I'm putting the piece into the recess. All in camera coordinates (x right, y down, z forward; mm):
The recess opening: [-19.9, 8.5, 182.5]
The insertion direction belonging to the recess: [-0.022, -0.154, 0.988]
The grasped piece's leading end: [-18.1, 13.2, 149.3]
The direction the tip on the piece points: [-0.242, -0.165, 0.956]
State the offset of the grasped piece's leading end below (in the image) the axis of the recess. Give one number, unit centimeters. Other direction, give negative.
-0.06

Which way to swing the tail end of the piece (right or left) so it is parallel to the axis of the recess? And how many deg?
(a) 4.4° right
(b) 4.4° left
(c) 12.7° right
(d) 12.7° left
d

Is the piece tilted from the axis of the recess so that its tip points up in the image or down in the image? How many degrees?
Up, 0.9°

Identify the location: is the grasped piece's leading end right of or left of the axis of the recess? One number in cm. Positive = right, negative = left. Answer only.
+0.11
